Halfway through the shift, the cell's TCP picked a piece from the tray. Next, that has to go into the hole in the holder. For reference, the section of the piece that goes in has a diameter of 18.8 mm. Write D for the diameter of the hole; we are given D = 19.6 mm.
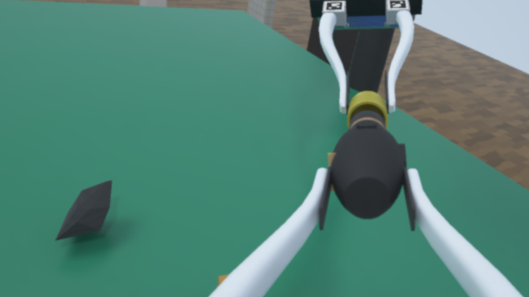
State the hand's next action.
It's lined up and straight, so push it straight in.
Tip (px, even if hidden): [367, 127]
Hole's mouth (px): [367, 121]
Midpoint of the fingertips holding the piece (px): [367, 176]
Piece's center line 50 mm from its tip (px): [367, 164]
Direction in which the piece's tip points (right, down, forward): [0.02, -0.28, 0.96]
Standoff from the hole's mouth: 10.1 mm
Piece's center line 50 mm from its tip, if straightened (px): [367, 164]
